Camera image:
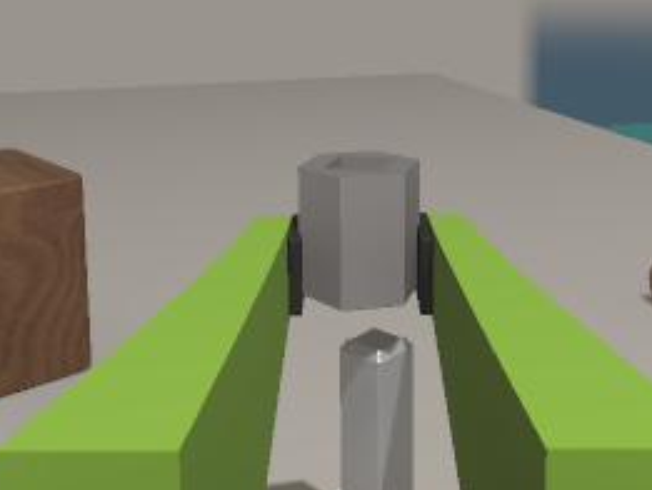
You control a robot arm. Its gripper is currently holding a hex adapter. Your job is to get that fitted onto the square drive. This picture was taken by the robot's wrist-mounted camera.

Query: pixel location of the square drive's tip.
(376, 338)
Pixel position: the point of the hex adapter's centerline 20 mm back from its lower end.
(359, 175)
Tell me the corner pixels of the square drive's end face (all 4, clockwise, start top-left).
(344, 339), (373, 326), (408, 337), (379, 352)
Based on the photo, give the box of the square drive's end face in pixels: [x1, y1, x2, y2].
[344, 326, 408, 352]
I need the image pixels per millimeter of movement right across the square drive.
5.7
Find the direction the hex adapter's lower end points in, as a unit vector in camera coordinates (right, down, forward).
[0.01, 0.99, 0.13]
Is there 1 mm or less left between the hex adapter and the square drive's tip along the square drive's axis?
no
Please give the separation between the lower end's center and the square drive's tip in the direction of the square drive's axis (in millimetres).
9.4 mm
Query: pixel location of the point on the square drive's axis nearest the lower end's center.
(375, 286)
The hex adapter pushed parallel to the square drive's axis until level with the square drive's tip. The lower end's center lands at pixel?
(361, 342)
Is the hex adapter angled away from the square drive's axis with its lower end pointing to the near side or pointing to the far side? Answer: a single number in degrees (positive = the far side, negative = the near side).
0
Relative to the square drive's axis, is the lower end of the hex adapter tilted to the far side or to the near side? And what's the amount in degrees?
0 deg
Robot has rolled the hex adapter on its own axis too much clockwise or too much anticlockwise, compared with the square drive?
anticlockwise
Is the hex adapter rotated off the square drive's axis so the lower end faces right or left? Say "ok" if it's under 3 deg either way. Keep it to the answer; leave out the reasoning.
ok
